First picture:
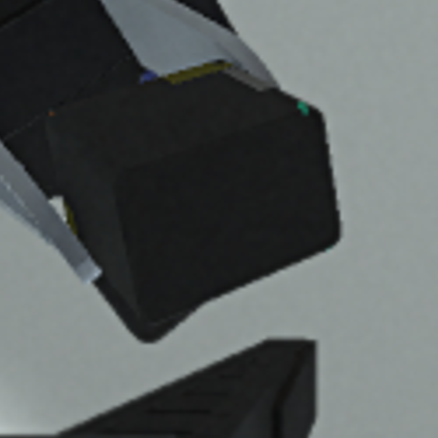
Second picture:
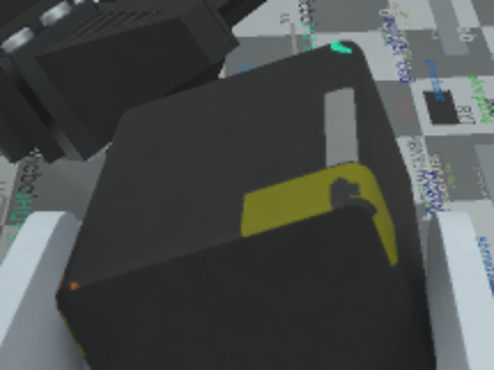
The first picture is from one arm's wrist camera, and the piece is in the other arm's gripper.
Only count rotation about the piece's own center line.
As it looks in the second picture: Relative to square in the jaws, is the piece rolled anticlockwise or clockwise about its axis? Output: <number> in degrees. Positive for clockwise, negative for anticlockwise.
-19.6

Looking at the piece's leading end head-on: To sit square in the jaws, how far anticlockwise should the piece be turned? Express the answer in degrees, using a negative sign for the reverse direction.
19.6

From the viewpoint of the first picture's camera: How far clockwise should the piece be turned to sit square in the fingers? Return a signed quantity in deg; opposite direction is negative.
-19.6

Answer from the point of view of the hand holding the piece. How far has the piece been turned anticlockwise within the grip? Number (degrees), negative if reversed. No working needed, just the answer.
19.6
